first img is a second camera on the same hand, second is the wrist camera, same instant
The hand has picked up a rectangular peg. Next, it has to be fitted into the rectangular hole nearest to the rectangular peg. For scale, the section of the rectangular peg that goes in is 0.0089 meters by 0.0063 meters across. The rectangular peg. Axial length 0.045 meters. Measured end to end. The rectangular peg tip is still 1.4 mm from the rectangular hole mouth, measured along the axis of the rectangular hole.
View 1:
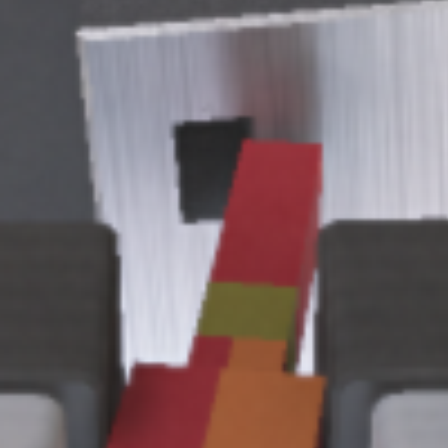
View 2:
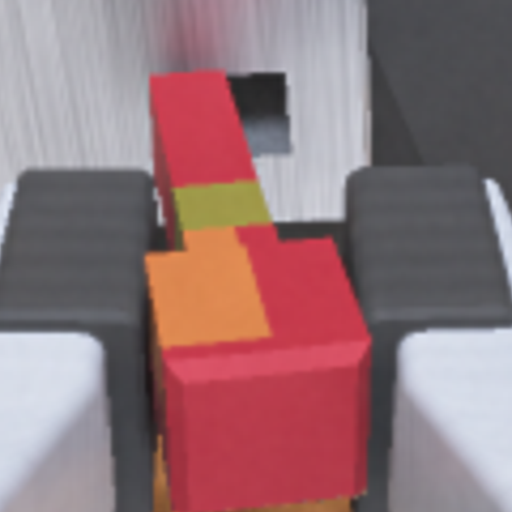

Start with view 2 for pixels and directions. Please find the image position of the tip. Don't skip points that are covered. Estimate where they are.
(186, 116)
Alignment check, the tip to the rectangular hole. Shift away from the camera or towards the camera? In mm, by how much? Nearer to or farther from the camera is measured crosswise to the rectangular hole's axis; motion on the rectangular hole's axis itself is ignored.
away, 0.4 mm
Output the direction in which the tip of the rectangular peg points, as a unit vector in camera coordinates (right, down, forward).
[-0.13, -0.31, 0.94]
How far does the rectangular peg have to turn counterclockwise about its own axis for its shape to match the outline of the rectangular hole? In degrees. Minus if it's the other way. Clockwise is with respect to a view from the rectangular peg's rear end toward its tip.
3.8
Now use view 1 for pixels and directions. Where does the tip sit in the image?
(283, 185)
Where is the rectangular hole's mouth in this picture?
(216, 170)
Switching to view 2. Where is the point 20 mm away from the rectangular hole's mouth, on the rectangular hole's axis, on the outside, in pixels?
(242, 273)
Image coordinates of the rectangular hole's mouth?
(251, 116)
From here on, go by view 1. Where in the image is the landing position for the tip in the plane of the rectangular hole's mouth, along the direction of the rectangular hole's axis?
(282, 178)
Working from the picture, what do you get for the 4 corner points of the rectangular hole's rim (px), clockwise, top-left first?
(172, 123), (252, 116), (259, 217), (181, 224)
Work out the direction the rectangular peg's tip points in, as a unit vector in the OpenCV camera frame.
[0.16, -0.40, 0.90]
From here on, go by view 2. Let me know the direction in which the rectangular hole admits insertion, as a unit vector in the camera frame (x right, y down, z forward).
[0.05, -0.48, 0.87]
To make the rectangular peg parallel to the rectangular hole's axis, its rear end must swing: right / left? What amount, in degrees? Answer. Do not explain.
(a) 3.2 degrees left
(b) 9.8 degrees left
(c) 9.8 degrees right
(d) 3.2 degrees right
b
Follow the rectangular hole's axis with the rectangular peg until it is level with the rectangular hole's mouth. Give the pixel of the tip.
(188, 107)
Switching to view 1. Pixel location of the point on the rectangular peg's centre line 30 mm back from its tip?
(232, 425)
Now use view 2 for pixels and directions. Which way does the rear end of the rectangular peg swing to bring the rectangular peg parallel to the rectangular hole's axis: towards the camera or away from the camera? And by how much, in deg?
away, 11.2 degrees
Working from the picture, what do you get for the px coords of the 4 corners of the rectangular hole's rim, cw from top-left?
(208, 75), (285, 72), (292, 155), (218, 158)
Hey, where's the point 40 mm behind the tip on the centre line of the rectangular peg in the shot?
(259, 396)
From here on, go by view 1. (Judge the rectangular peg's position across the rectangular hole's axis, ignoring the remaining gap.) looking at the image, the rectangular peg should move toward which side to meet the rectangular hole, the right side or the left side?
the left side
